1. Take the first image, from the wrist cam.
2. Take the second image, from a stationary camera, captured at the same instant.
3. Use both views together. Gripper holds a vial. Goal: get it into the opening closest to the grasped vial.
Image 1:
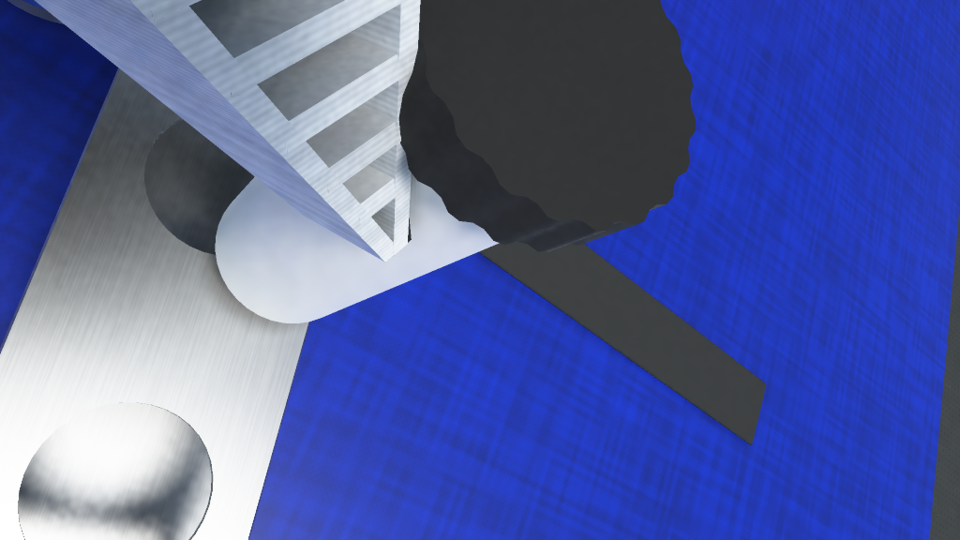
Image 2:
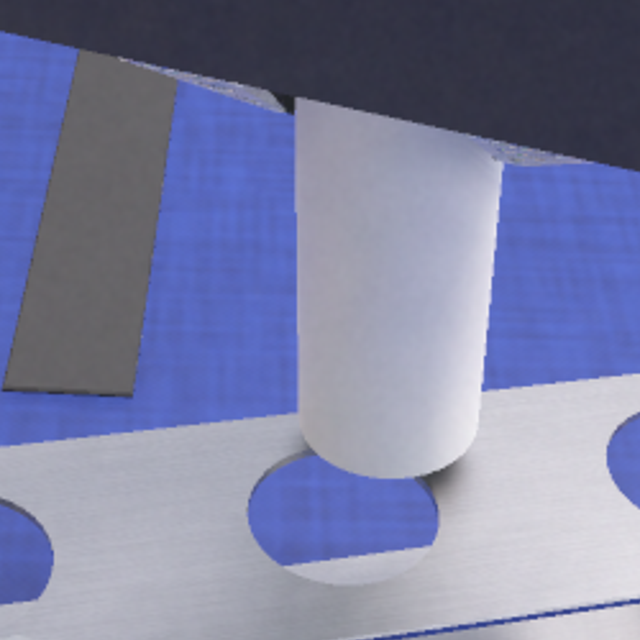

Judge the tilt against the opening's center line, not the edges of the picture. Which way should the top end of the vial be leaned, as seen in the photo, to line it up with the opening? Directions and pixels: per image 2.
Right
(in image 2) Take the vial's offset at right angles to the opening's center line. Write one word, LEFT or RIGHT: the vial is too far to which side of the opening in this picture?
RIGHT
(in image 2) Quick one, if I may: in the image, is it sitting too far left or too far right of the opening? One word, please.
right
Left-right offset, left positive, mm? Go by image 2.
-5.4 mm
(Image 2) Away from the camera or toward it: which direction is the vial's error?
Away from the camera.
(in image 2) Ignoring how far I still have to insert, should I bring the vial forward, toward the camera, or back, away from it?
I should bring it forward.
